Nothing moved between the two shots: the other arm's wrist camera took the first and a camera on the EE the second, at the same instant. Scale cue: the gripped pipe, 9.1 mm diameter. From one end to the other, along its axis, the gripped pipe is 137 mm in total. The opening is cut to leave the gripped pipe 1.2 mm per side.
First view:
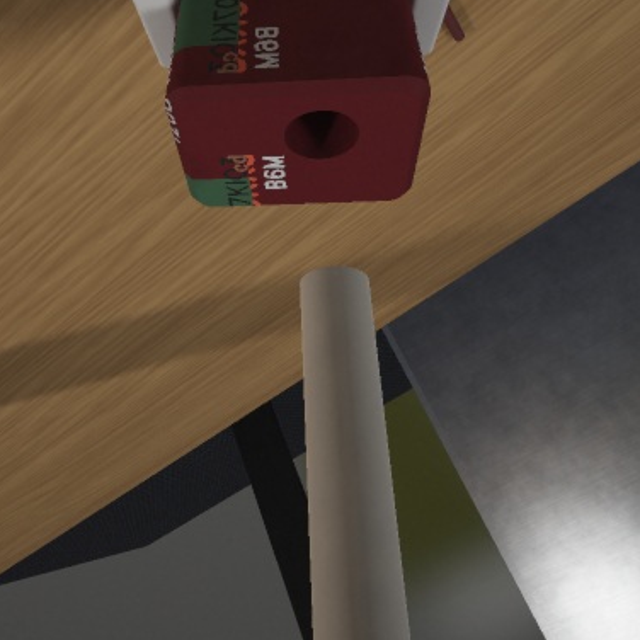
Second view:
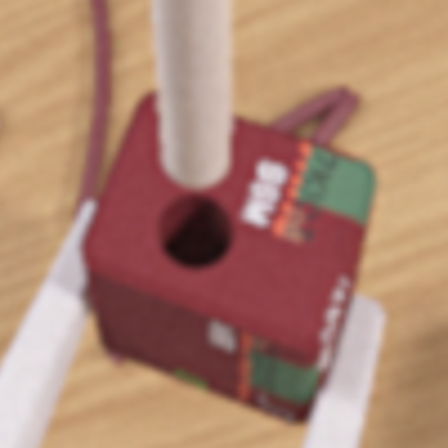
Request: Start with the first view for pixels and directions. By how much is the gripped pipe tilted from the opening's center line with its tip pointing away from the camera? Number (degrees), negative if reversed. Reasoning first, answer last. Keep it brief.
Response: Tip at (334, 282)
30 mm back along its center line: (355, 555)
If it were straight, that would be at (355, 555)
The difference has a component of 0.0 px further from the camera
At about 1.03 px/mm, that's 0.0 / 1.03 = 0.0 mm
Its rear end leans asin(0.0 / 30) = 0° that way
Final answer: 0
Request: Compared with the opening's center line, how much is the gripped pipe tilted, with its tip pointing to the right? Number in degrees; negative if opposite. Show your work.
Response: Tip at (334, 282)
30 mm back along its center line: (355, 555)
If it were straight, that would be at (355, 555)
The difference has a component of 0.0 px to the right
At about 10.0 px/mm, that's 0.0 / 10.0 = 0.0 mm
Its rear end leans asin(0.0 / 30) = 0° that way
Final answer: 0
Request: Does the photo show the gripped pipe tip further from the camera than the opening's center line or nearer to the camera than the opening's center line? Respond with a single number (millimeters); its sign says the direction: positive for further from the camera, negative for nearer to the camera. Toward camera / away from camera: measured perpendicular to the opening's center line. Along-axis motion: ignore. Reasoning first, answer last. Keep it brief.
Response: The first view: tip at (334, 282), opening at (321, 135)
The second view: tip at (196, 155), opening at (195, 231)
Let g be the gap along the axis, d the offset away from the first view's camera, and s the offset to the right in the first view
s ≈ 0.2 mm
In the first view it looks 19.4 mm out along the axis: 0.77 g + 0.64 d = 19.4
In the second view it looks 10.0 mm out along the axis: 0.34 g + 0.89 d + 0.3 s = 10.0
Solving: g = 23.3 mm, d = 2.3 mm
Final answer: 2.3
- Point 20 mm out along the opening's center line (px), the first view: (330, 251)
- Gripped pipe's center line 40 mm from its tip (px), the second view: (192, 22)
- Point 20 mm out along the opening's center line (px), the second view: (193, 180)
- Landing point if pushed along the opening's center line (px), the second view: (198, 216)
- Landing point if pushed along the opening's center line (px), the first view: (323, 144)
